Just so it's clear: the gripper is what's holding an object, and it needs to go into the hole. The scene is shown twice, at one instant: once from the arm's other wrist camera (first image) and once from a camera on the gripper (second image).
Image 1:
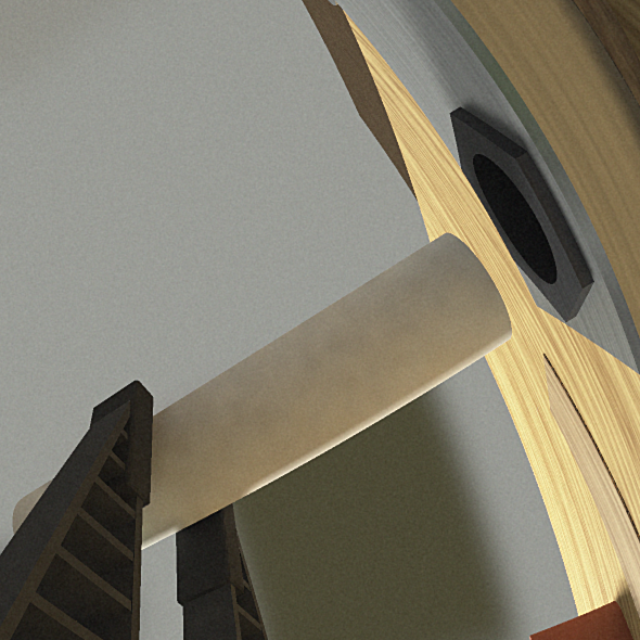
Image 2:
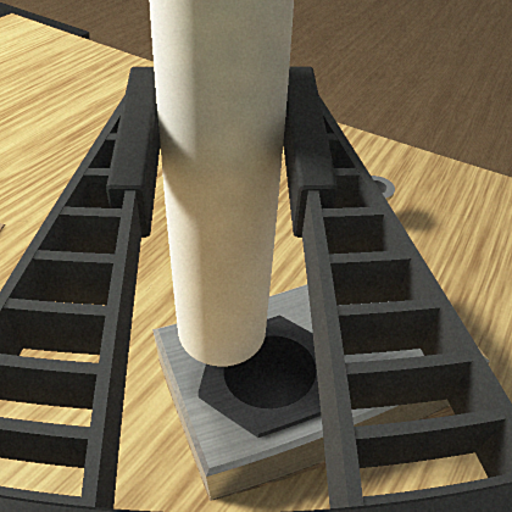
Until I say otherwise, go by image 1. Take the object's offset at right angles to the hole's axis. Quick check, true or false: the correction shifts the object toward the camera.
True
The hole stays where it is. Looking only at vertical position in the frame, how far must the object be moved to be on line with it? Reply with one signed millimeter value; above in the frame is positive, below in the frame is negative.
+8 mm
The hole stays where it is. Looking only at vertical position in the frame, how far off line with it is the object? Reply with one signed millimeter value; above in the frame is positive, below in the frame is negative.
-8 mm
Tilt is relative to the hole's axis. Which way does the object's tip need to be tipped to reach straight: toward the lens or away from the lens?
Toward the lens, by 7.9°.
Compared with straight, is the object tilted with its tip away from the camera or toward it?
It's tilted with its tip away from the camera.
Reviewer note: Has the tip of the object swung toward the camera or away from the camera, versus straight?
The tip has swung 7.9° away from the camera.
